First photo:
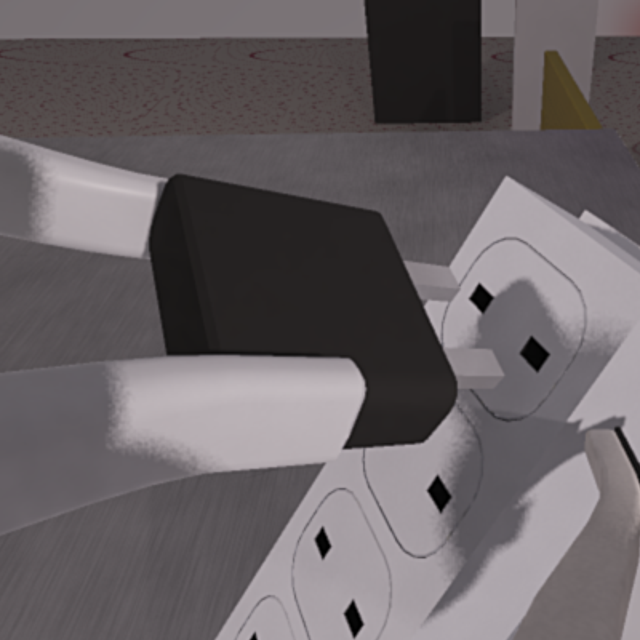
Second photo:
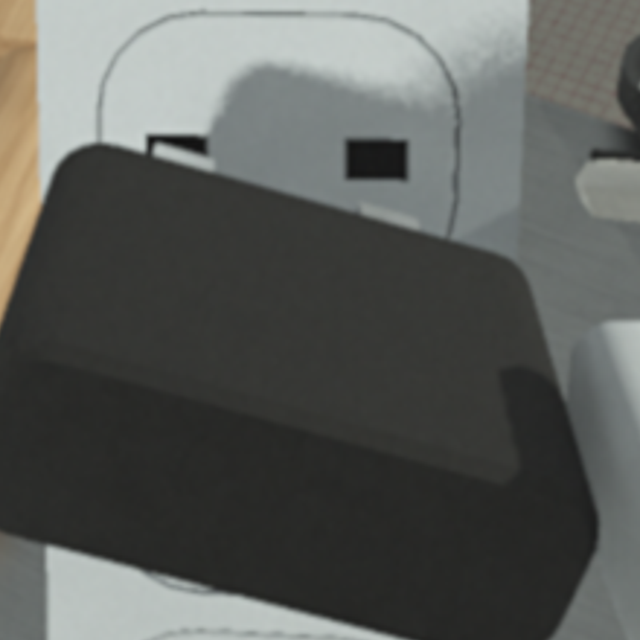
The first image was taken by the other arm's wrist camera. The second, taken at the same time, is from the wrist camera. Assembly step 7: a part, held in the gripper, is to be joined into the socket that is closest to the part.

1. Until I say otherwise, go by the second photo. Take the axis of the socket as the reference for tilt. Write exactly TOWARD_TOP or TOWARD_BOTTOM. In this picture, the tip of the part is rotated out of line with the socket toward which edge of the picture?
TOWARD_TOP

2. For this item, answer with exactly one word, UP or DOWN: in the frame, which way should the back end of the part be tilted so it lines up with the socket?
UP

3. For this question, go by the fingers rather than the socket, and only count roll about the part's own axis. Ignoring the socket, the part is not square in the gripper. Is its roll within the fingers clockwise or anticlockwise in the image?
Clockwise

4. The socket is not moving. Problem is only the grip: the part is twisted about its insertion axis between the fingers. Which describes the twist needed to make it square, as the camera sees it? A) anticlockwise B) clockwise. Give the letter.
A

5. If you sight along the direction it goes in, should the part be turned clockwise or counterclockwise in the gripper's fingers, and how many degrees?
Counterclockwise, 17 degrees

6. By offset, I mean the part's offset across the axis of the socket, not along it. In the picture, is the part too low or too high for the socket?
It's too low in the picture.

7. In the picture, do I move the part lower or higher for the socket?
Move it higher in the picture.

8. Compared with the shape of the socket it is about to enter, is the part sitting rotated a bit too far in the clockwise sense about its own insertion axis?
Yes

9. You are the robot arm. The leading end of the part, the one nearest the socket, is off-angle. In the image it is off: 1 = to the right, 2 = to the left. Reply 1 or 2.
2

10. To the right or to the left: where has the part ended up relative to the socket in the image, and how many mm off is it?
To the right, 1 mm
